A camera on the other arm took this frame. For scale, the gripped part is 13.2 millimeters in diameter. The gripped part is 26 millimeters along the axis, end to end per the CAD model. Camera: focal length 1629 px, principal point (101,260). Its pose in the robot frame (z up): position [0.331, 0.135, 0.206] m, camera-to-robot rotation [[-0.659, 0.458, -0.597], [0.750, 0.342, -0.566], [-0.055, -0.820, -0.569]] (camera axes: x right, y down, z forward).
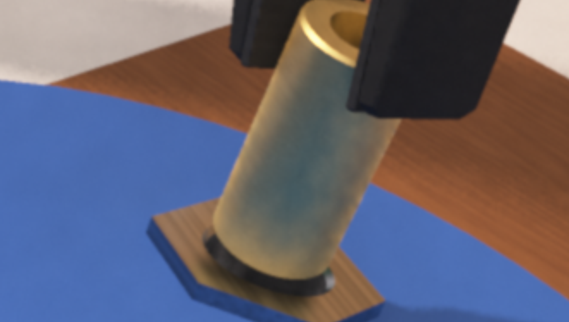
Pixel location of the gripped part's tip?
(272,236)

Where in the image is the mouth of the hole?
(268,258)

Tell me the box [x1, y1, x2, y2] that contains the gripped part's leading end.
[213, 196, 331, 278]

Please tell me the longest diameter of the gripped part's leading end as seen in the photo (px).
126

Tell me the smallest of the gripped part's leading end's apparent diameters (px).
70

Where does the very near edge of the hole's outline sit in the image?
(258,283)

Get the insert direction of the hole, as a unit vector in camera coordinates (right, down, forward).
[-0.30, 0.85, 0.44]

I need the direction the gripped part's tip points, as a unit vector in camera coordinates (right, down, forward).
[-0.28, 0.75, 0.60]

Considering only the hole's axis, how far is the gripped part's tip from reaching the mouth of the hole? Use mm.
3 mm

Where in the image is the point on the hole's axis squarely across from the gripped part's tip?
(277,236)

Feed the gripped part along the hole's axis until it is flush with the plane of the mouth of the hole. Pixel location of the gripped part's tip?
(263,258)

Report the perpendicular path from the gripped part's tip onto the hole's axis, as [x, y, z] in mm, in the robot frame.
[-0.7, 0.1, -0.3]

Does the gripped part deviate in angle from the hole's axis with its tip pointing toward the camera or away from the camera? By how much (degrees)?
11 degrees away

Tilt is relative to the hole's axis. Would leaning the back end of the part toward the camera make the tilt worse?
Yes

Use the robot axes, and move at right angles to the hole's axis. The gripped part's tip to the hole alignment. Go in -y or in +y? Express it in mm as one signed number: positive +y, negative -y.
0

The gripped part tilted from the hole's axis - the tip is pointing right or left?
Left

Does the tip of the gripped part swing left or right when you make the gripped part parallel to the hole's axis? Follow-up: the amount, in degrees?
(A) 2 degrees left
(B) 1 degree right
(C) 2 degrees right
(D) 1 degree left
C

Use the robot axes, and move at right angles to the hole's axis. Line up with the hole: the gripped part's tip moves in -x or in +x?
-x

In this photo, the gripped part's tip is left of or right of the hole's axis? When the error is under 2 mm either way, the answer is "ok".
ok

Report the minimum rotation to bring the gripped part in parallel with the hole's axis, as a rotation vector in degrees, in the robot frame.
[6, -8, 4]

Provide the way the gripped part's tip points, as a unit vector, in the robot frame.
[0.17, -0.30, -0.94]

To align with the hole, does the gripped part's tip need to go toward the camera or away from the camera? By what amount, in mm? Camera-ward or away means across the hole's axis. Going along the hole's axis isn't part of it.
1 mm away

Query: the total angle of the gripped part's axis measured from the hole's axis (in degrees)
11
